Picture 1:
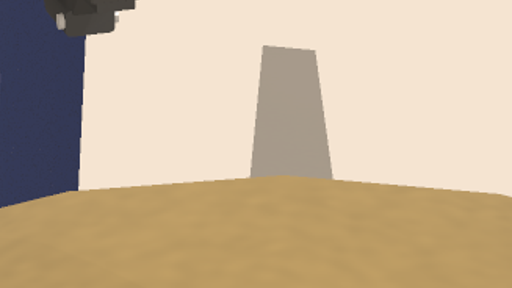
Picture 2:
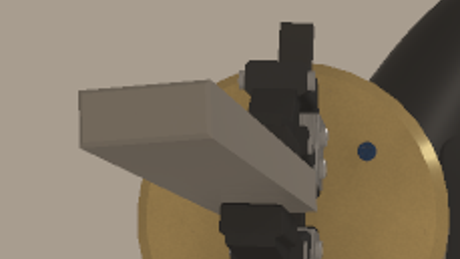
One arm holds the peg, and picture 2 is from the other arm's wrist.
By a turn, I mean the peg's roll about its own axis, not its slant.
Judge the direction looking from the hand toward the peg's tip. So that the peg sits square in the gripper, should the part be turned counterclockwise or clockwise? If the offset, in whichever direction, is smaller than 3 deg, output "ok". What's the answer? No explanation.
counterclockwise

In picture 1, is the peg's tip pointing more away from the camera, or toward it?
away

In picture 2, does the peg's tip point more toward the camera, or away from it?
toward
